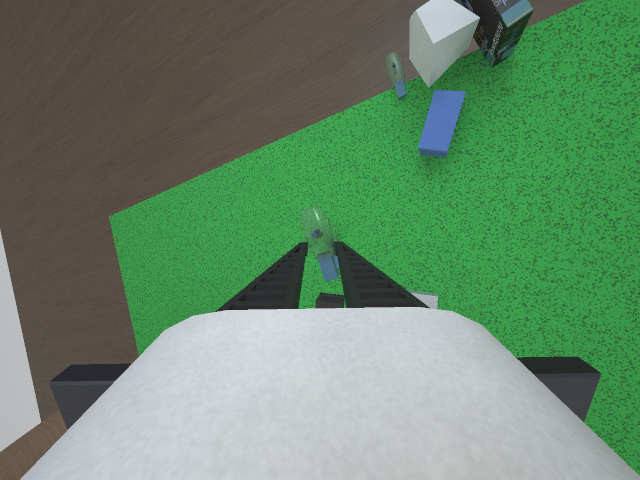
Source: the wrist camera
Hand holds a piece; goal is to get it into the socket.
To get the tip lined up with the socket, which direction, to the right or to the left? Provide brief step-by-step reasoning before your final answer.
Tip at (332, 278), socket at (330, 297)
Gap along the axis ≈ 11.3 mm
Pushed straight in, it lands at (332, 293)
Its miss has a component of 1.8 px to the right
Scale that way ≈ 1.41 px/mm
Offset = 1.8 / 1.41 = 1.3 mm
Answer: left

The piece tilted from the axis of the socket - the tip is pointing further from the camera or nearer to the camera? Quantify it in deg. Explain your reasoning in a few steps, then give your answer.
If it were straight, the piece would be seen about 68° from end-on
It's seen about 67° from end-on
Its back end leans 68 - 67 = 1° nearer to the camera, so its tip points further from the camera
Answer: 1° further

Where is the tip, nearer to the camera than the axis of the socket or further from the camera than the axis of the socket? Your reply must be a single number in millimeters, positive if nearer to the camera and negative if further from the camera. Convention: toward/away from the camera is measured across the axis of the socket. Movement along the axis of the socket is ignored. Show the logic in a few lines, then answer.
Tip at (332, 278), socket at (330, 297)
Gap along the axis ≈ 11.3 mm
Pushed straight in, it lands at (332, 293)
Its miss has a component of 4.5 px further from the camera
Scale that way ≈ 0.63 px/mm
Offset = 4.5 / 0.63 = 7.1 mm
Answer: -7.1

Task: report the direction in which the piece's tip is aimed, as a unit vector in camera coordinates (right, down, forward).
[0.29, 0.93, 0.23]

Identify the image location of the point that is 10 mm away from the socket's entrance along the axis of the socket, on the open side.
(330, 284)
